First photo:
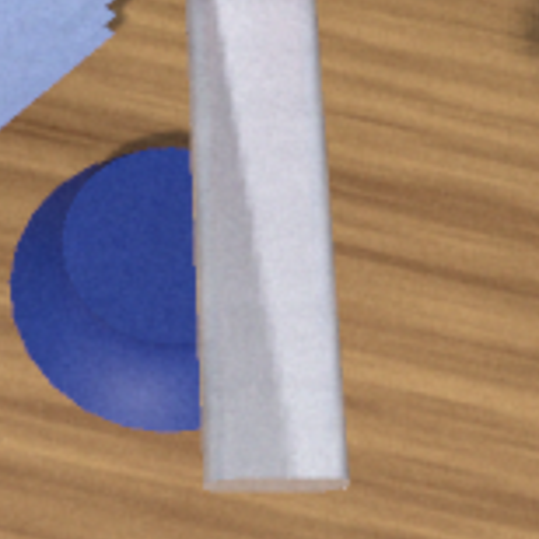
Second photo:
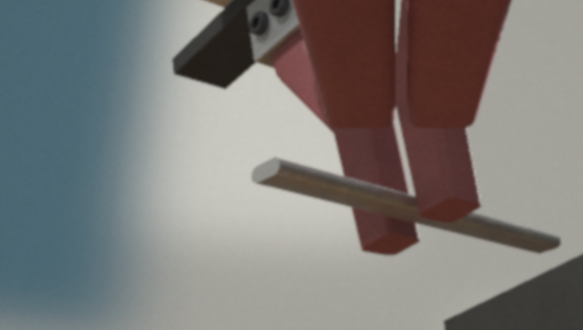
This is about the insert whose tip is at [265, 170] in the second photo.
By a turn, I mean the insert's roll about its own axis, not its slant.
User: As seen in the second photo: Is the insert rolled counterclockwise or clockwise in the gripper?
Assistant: clockwise
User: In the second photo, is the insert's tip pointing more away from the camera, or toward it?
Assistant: toward
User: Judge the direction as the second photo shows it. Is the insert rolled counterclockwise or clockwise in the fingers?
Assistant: clockwise
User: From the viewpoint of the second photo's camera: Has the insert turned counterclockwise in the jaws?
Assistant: no
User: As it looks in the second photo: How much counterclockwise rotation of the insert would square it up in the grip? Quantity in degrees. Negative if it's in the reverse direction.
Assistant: 7
